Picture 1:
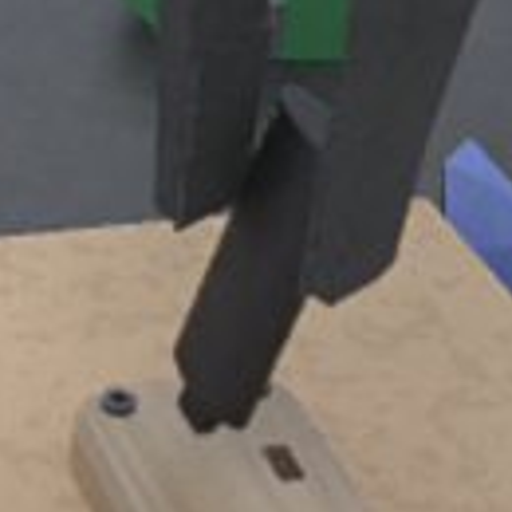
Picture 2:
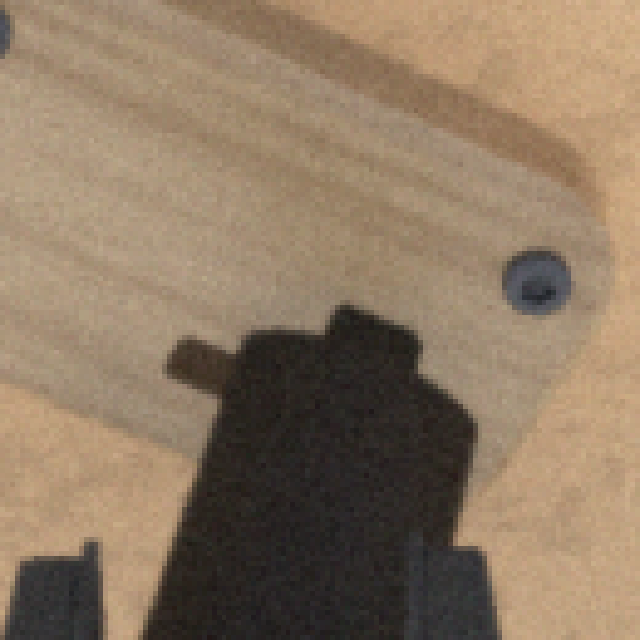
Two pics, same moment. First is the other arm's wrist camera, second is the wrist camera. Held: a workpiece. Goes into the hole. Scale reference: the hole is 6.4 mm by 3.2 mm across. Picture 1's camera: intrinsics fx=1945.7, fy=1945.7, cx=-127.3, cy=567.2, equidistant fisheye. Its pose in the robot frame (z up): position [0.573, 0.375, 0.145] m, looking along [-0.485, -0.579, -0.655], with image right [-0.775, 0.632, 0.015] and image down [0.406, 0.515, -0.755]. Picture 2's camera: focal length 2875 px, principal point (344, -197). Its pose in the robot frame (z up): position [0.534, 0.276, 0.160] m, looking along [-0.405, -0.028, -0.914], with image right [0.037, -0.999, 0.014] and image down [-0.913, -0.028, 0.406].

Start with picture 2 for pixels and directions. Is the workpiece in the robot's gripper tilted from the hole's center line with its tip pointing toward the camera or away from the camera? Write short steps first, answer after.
Tip at (375, 330)
20 mm back along its center line: (305, 581)
If it were straight, that would be at (385, 555)
The difference has a component of 32.0 px away from the camera
At about 15.79 px/mm, that's 32.0 / 15.79 = 2.0 mm
Its tail end leans asin(2.0 / 20) = 6° that way, so its tip points toward the camera
Answer: toward
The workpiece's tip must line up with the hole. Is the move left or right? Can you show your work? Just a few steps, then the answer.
Tip at (375, 330), hole at (219, 373)
Gap along the axis ≈ 2.8 mm
Pushed straight in, it lands at (374, 302)
Its miss has a component of 154.9 px right
Scale that way ≈ 17.13 px/mm
Offset = 154.9 / 17.13 = 9.0 mm
Answer: left
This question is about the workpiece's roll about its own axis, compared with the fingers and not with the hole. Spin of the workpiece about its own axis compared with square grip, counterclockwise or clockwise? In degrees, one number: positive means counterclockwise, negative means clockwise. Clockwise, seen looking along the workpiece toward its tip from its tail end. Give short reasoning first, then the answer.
Across its tip, its midline runs from (337, 314) to (414, 346)
Square in the fingers, that would run from (334, 325) to (416, 334)
So it's rolled about 21° clockwise
Answer: -21
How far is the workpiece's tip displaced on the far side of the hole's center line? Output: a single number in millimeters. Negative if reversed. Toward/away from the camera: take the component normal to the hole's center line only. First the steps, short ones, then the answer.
Picture 2: tip at (375, 330), hole at (219, 373)
Picture 1: tip at (194, 420), hole at (283, 462)
Let g be the gap along the axis, d the offset away from picture 2's camera, and s the offset to the right in picture 2
s ≈ 9.0 mm
In picture 2 it looks -2.8 mm out along the axis: 0.58 g + 0.82 d - 0.04 s = -2.8
In picture 1 it looks 2.7 mm out along the axis: 0.8 g + 0.5 d + 0.33 s = 2.7
Solving: g = 2.7 mm, d = -4.9 mm
Answer: -4.9
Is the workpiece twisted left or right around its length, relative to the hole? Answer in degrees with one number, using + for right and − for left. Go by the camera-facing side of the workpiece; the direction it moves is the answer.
-7
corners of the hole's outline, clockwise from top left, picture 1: (258, 447), (285, 443), (308, 479), (281, 482)
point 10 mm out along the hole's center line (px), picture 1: (297, 387)
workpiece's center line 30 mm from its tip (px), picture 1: (293, 199)
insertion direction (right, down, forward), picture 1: [-0.01, 0.76, 0.66]
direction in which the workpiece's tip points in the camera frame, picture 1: [-0.22, 0.68, 0.70]
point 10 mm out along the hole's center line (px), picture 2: (214, 479)
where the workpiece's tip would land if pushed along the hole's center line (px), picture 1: (191, 440)
